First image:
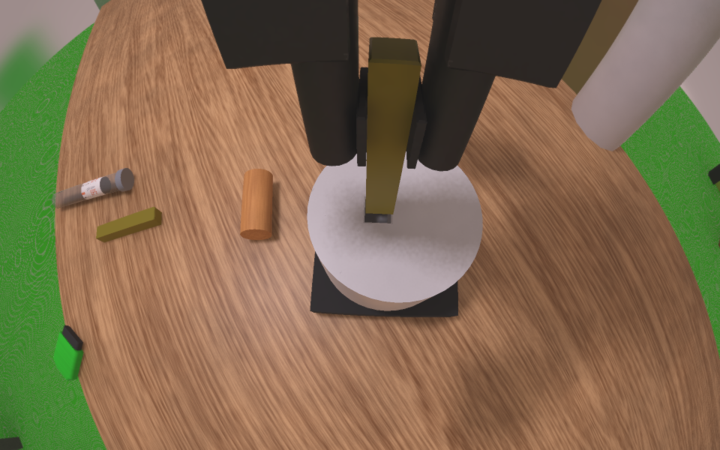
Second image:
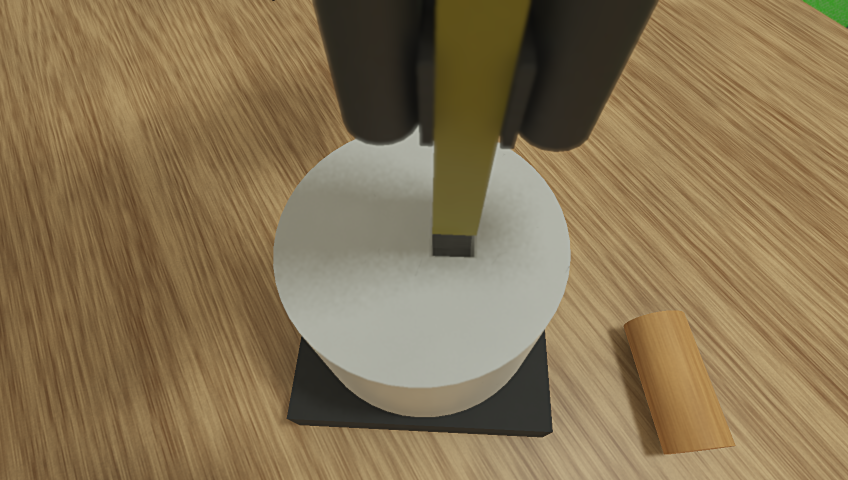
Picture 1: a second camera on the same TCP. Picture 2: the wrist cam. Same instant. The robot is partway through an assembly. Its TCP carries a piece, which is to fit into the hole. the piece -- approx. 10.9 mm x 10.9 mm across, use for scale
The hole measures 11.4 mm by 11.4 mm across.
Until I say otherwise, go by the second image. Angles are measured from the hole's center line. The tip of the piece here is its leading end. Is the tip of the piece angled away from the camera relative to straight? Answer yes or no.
yes
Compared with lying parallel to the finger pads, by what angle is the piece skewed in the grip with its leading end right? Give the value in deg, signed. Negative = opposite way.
0.0
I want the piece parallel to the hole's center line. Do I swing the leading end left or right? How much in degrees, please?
right, 1.2 deg
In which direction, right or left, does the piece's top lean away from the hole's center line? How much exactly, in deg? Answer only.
right, 1.2 deg
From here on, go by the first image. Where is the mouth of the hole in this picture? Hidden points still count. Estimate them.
[378, 210]
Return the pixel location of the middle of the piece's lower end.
[379, 202]
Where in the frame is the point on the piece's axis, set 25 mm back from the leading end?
[383, 165]
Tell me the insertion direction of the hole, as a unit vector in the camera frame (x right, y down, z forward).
[-0.01, 0.35, 0.94]
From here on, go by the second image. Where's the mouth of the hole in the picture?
[453, 236]
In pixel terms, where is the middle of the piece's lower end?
[454, 216]
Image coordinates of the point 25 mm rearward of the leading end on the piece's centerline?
[461, 158]
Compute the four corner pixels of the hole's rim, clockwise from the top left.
[432, 217], [474, 219], [474, 256], [431, 255]
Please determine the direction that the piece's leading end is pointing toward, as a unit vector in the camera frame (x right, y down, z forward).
[0.01, 0.42, 0.91]
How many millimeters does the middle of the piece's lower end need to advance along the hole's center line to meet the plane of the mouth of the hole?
9 mm
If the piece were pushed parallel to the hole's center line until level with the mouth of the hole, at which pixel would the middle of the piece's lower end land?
[453, 234]
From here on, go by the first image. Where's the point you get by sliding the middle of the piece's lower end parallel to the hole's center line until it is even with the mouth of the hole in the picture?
[378, 211]
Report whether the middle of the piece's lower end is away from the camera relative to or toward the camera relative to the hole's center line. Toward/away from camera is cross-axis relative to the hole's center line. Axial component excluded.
toward
